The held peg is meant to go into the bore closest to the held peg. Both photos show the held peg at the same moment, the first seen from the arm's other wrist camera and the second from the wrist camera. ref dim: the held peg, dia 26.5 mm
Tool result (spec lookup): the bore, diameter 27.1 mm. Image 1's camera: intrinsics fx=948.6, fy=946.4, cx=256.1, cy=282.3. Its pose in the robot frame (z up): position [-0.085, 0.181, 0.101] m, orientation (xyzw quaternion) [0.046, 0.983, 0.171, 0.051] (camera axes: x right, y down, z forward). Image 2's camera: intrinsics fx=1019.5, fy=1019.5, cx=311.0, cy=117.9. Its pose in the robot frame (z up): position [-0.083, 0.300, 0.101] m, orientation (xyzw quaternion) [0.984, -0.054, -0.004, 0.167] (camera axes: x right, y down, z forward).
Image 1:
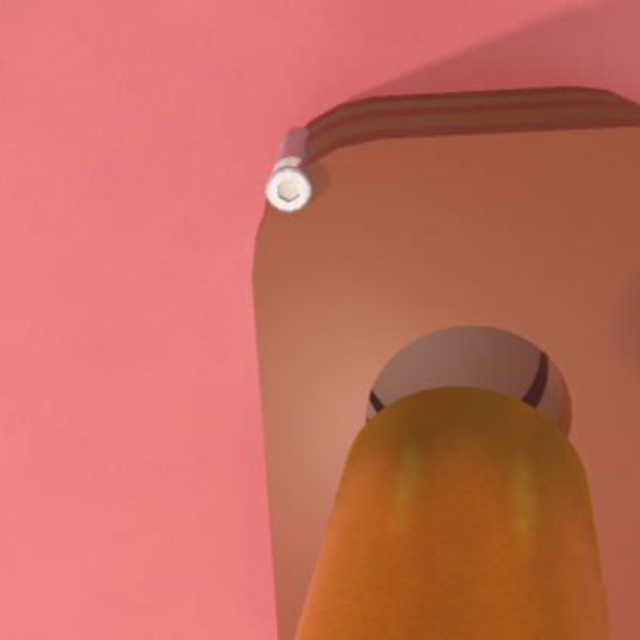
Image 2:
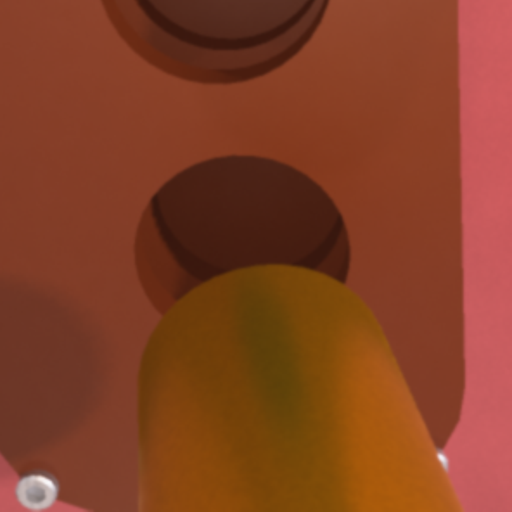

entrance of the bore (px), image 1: (467, 418)
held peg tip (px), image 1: (462, 494)
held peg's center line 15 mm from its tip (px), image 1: (456, 580)
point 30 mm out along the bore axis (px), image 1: (503, 555)
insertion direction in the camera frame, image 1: [0.08, -0.34, 0.94]
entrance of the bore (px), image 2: (242, 255)
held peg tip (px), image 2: (265, 379)
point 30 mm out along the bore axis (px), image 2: (226, 396)
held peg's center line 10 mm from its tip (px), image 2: (278, 436)
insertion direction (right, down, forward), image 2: [-0.01, -0.33, 0.94]
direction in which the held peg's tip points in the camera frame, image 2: [-0.16, -0.31, 0.94]
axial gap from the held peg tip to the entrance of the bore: 23.0 mm
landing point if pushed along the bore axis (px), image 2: (271, 275)
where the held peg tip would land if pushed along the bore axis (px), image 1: (442, 399)
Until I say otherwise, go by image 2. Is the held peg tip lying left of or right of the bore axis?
right
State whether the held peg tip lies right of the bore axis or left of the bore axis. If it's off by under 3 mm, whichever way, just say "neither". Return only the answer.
right
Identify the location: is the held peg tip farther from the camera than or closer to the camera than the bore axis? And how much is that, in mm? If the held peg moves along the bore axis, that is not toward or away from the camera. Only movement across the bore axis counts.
2.4 mm farther
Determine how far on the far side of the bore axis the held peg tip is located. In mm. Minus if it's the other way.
2.4
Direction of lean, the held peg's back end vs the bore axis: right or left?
right
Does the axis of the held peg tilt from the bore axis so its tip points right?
no
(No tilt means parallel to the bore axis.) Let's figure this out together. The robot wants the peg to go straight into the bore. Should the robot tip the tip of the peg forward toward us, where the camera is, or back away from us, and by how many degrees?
Forward toward us, 2 degrees.
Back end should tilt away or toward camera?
away
